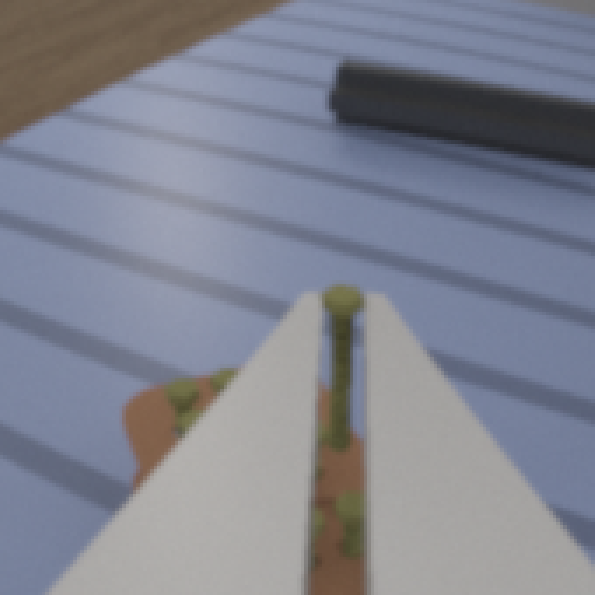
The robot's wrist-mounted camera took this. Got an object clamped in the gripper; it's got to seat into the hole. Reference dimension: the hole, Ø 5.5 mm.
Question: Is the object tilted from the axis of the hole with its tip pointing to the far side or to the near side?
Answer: Near side

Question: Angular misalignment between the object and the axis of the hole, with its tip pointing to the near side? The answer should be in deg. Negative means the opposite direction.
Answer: 3.9

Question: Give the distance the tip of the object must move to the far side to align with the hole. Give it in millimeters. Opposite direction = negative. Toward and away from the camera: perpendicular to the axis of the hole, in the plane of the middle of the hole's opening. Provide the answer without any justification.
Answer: -1.9

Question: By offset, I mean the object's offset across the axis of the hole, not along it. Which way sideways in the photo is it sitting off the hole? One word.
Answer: right

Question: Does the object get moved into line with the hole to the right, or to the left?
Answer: left

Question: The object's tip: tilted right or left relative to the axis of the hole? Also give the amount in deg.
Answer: 0.7° right
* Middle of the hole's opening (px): (330, 508)
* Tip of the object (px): (339, 446)
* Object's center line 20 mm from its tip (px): (342, 350)
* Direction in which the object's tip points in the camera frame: [-0.02, 0.87, 0.49]
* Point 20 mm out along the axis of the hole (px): (333, 426)
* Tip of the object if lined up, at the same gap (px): (332, 453)
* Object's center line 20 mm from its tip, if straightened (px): (343, 355)
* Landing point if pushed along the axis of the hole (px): (337, 501)
